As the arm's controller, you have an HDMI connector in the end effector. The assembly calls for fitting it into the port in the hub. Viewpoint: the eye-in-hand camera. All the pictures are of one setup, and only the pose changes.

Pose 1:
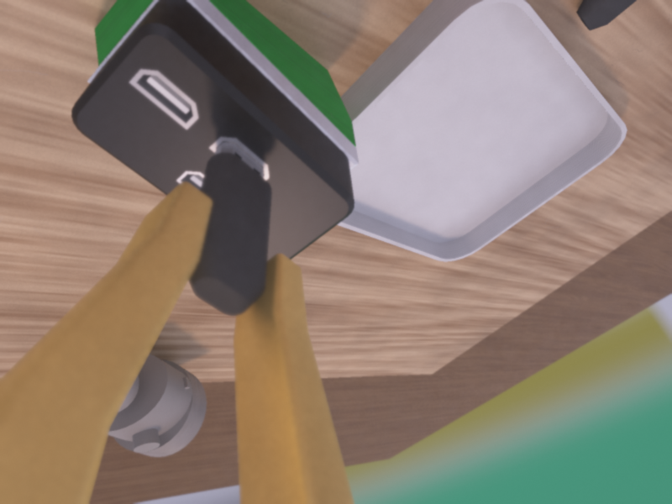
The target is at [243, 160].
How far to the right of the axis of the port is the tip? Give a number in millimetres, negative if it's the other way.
0.0

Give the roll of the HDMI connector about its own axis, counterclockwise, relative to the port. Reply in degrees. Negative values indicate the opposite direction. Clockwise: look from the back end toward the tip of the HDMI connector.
0.0

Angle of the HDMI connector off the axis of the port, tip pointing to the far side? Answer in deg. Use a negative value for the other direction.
0.0

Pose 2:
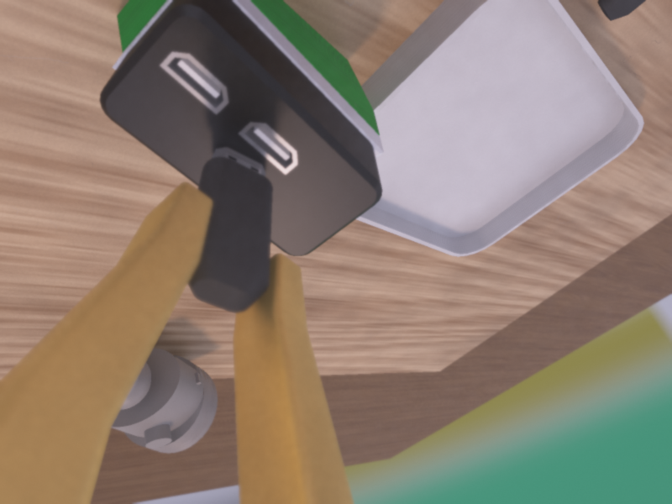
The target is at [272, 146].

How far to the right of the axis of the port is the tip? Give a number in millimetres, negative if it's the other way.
-7.3

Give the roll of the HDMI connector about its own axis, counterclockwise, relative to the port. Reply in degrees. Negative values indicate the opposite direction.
15.1

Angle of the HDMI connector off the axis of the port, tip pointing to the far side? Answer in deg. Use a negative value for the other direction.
1.0

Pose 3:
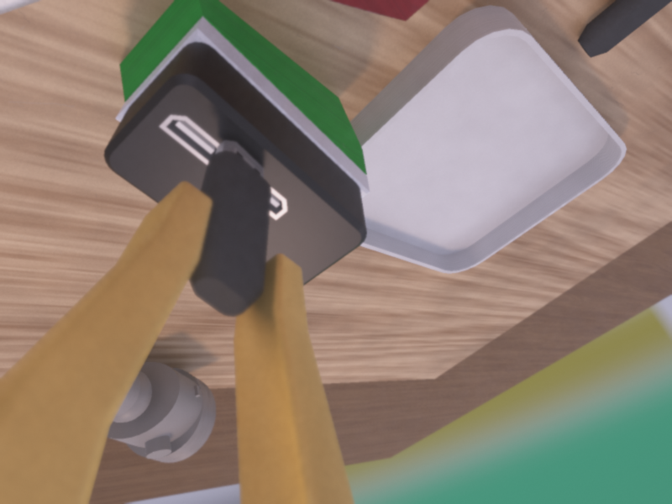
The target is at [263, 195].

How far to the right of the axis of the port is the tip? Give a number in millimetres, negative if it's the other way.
-6.3

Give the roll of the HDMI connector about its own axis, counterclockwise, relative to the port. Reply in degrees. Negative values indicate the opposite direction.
-3.9

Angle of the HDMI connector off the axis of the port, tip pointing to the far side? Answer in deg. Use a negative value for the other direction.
-0.3

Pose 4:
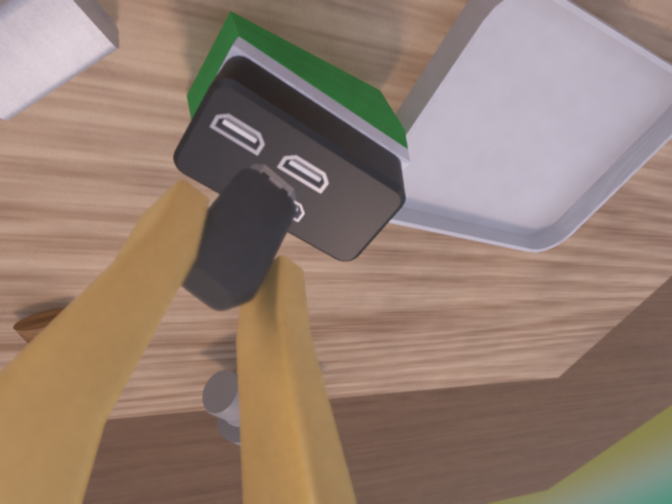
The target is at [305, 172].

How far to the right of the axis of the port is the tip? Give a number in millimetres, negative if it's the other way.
-7.9

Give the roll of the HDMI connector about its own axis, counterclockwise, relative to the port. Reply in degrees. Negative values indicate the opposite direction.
-6.0

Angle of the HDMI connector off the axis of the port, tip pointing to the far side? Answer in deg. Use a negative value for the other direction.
3.5

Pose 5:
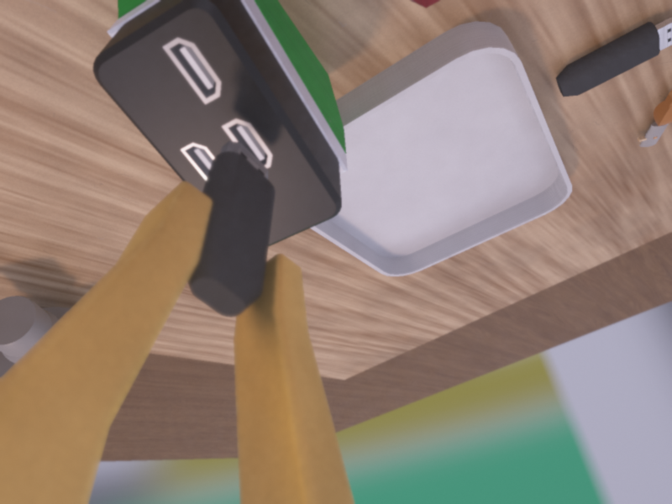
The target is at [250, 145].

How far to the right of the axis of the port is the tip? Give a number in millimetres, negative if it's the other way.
0.1

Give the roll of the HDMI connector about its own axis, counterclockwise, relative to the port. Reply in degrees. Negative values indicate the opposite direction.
10.7

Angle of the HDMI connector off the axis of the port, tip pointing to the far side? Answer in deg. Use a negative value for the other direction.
0.2

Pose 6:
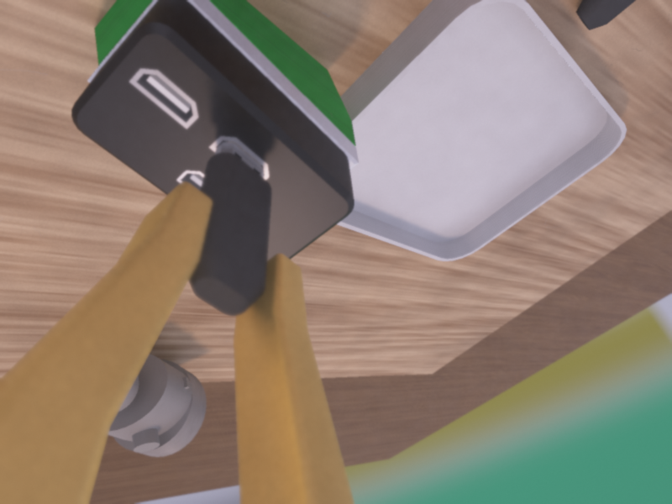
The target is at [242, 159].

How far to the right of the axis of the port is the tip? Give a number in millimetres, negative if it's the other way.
0.0

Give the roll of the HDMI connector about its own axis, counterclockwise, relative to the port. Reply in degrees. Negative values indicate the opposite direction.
0.0

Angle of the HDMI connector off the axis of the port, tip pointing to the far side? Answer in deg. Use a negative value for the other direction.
0.0

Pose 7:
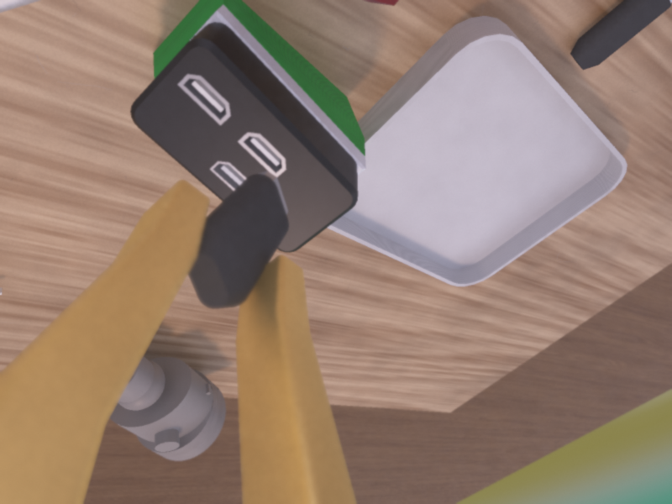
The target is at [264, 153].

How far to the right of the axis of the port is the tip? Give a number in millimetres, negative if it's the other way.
6.1

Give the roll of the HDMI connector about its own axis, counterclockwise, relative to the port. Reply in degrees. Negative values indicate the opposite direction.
-25.3

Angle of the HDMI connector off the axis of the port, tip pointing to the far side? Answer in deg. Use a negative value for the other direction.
6.9
